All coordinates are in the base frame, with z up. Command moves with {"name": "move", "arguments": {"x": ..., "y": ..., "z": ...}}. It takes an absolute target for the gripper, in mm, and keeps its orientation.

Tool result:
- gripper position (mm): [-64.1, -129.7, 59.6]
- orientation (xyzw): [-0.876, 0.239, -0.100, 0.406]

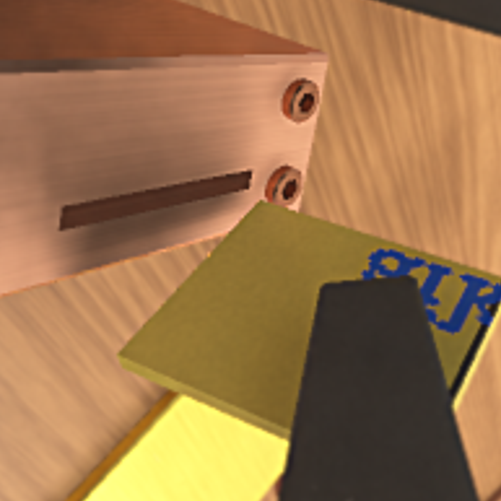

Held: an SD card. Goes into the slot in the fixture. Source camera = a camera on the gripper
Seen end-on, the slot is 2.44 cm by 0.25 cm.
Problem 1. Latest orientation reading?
[-0.876, 0.239, -0.100, 0.406]
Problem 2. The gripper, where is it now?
[-64.1, -129.7, 59.6]
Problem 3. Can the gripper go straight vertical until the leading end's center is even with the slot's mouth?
{"name": "move", "arguments": {"x": -64.1, "y": -129.7, "z": 56.1}}
